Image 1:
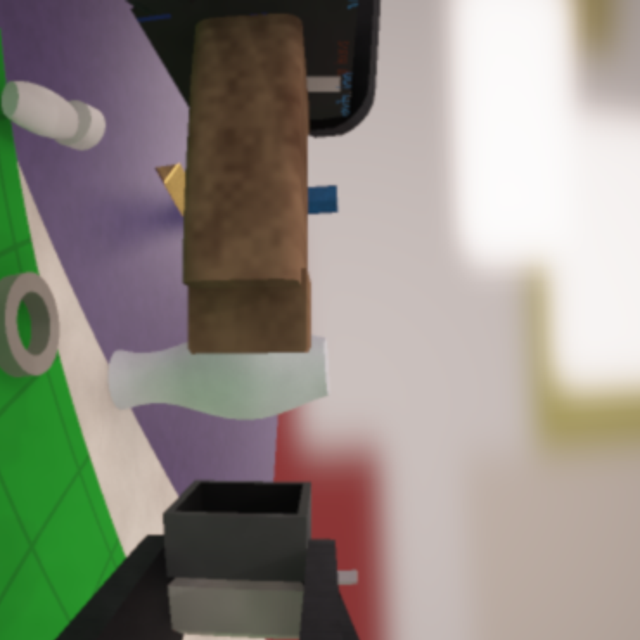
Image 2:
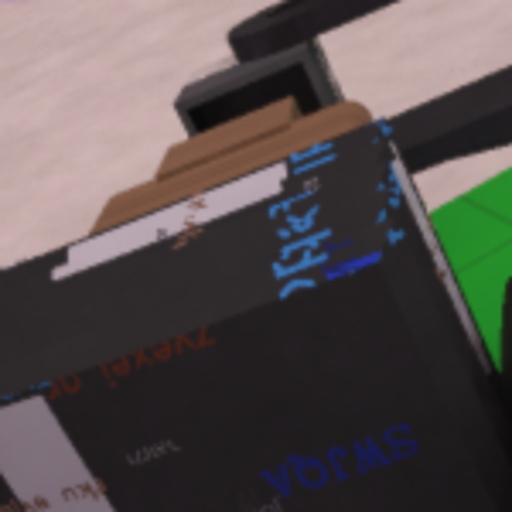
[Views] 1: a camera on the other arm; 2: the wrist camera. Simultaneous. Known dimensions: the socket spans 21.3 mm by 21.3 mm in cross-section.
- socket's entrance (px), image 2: (269, 142)

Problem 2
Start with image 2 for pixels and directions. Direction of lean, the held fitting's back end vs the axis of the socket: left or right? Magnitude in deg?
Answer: 0.2° left
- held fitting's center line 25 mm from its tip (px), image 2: (243, 248)
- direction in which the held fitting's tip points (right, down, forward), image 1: [0.00, 0.99, 0.11]
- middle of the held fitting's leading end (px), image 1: (254, 353)
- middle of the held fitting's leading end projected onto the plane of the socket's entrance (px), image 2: (270, 125)

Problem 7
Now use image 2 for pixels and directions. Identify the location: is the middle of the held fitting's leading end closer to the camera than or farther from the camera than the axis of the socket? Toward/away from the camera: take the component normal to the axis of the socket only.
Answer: closer

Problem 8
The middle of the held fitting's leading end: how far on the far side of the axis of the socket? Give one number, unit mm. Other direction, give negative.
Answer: -2.9
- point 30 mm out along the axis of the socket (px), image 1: (241, 333)

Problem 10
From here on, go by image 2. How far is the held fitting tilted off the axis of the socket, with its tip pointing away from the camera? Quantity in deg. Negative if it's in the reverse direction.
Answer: -0.5
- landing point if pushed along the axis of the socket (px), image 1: (256, 498)
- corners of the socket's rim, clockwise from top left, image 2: (185, 109), (301, 60), (352, 173), (238, 219)
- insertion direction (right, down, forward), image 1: [-0.01, 0.99, 0.12]
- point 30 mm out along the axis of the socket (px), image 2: (255, 206)
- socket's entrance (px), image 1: (243, 496)
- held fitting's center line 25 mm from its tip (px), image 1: (255, 214)
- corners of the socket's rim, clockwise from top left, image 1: (200, 481), (303, 483), (297, 514), (173, 511)
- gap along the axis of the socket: 26.5 mm

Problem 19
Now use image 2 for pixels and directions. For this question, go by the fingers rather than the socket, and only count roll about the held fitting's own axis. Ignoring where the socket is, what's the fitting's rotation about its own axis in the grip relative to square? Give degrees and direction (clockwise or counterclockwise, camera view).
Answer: 22.2° counterclockwise

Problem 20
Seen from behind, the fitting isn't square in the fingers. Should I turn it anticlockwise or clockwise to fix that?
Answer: clockwise
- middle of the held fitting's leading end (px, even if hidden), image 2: (259, 179)
